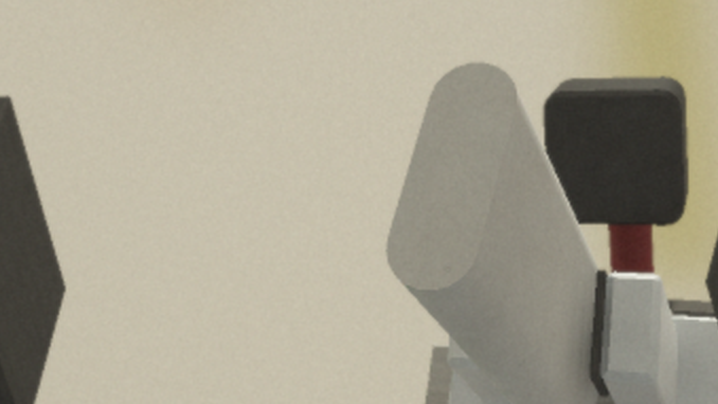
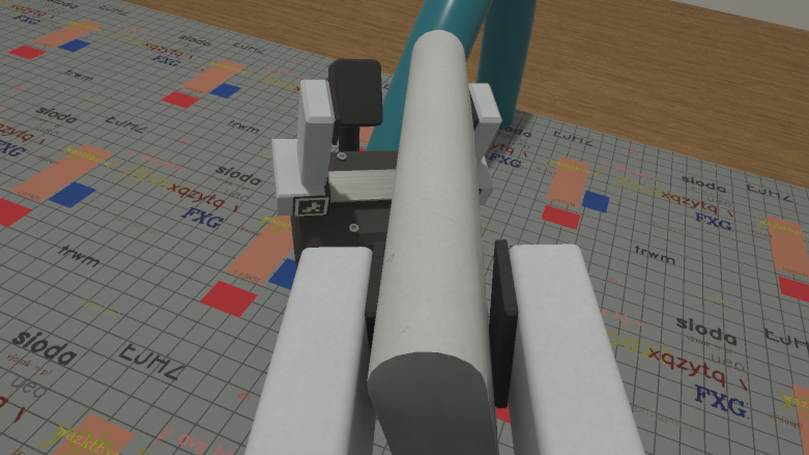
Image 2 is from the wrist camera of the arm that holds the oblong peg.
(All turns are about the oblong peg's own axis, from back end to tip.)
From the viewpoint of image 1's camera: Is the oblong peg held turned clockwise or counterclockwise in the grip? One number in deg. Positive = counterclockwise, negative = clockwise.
-8
